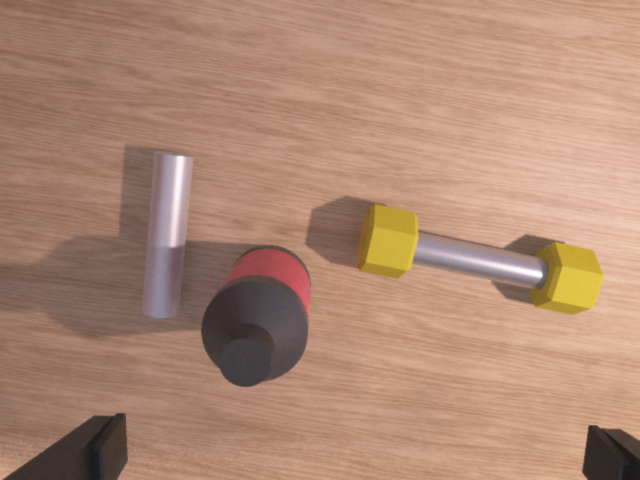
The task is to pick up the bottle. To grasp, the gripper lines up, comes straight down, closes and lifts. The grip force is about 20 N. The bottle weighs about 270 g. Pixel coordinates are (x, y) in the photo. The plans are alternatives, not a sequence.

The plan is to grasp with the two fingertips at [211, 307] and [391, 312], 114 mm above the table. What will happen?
It slips out as the fingers close.

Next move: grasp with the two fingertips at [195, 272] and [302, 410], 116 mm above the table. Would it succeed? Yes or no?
Yes

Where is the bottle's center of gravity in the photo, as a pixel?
[261, 310]

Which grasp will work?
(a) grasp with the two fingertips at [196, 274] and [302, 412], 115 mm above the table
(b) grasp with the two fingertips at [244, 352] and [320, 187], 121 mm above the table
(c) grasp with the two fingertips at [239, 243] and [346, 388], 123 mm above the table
(a)

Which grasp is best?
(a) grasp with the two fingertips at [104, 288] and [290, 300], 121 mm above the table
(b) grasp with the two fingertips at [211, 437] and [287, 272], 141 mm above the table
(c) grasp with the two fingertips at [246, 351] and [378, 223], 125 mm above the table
(b)
